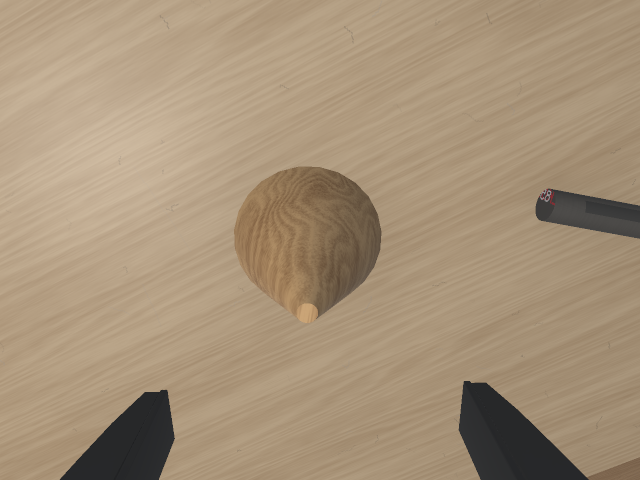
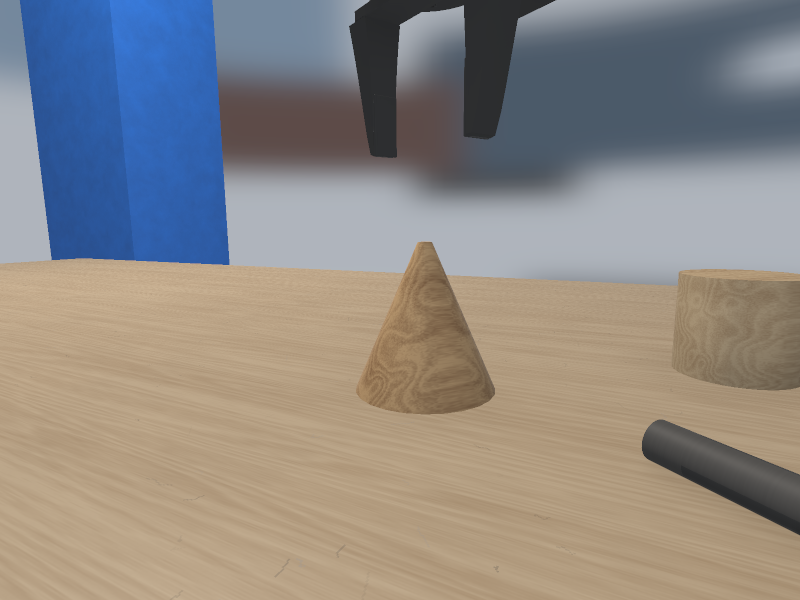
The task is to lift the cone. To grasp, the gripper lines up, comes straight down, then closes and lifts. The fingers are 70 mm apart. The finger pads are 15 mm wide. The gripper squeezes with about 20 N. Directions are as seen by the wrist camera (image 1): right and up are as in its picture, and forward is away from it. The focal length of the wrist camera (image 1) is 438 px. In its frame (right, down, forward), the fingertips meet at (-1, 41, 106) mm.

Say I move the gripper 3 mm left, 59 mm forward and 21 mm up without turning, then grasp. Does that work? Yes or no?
Yes
